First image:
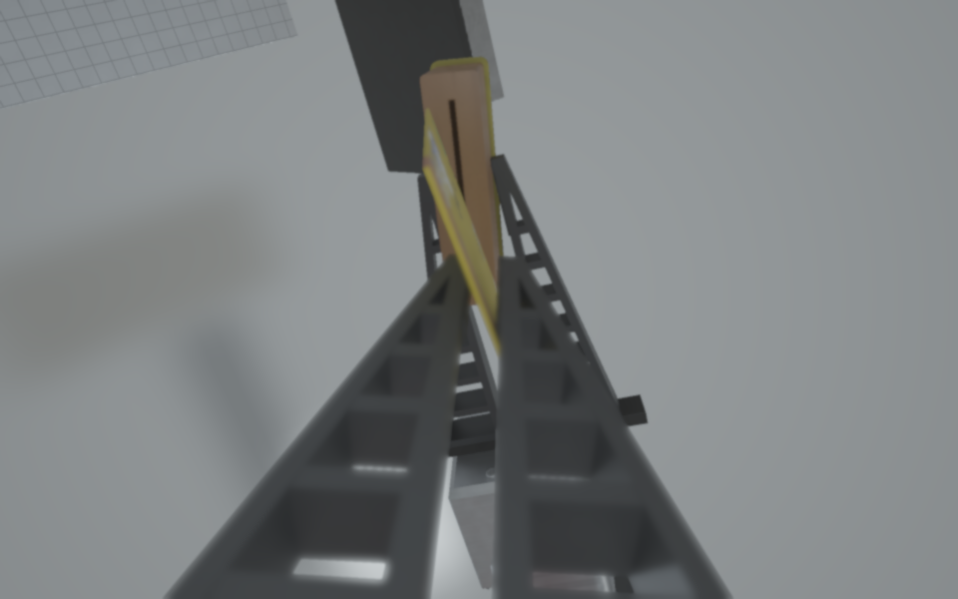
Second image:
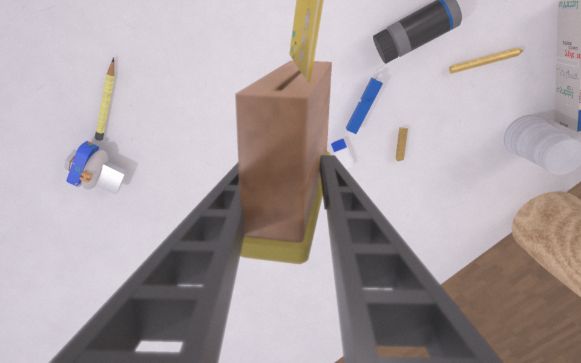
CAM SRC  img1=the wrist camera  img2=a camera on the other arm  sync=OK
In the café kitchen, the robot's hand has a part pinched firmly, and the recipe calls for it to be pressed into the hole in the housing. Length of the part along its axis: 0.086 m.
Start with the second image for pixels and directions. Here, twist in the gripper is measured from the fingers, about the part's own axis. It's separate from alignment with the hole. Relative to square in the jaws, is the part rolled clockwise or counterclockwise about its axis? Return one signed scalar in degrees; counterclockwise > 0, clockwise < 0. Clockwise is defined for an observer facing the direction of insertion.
+22

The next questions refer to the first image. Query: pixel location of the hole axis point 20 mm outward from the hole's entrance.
[456, 218]

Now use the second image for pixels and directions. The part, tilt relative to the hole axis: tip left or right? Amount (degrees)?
Left, 7 deg

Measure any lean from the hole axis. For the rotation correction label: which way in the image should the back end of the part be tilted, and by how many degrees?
Left, 7°

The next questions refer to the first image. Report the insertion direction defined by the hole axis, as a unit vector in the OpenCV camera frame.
[0.05, -0.41, 0.91]

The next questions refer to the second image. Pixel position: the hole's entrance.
[296, 73]

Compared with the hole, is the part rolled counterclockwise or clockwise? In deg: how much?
Counterclockwise, 15 deg

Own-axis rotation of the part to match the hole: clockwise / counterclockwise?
Clockwise

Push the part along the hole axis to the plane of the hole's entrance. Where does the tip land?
[297, 73]

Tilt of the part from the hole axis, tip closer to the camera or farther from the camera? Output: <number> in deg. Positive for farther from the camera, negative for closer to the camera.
0

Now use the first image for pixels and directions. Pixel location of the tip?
[461, 200]

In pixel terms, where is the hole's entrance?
[461, 198]

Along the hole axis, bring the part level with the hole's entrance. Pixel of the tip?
[462, 198]

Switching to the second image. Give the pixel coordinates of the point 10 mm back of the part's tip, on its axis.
[302, 28]

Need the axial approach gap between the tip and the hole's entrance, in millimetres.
2 mm

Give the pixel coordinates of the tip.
[297, 65]
